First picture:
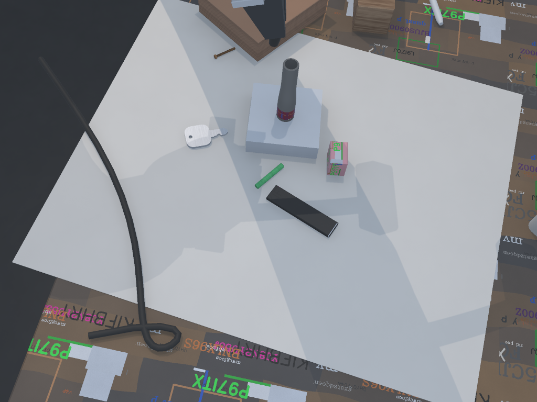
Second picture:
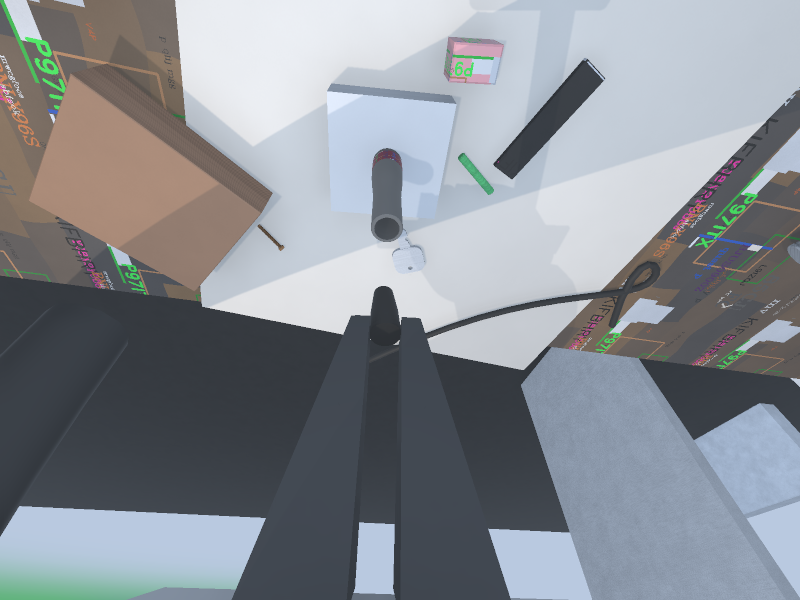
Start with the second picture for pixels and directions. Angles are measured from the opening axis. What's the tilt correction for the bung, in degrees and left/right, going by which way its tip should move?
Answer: 2° right
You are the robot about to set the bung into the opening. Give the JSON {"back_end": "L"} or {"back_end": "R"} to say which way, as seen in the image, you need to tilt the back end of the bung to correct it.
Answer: {"back_end": "L"}
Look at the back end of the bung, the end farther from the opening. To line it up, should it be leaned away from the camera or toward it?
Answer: Away
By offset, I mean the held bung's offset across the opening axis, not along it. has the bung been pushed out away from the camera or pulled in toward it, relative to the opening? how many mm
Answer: pushed out away from the camera, 17.5 mm
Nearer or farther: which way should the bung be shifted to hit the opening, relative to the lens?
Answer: Nearer
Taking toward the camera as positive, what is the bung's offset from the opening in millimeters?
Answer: -17.5 mm
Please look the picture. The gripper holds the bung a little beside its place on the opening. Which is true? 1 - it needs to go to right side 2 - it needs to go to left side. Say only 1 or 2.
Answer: 1
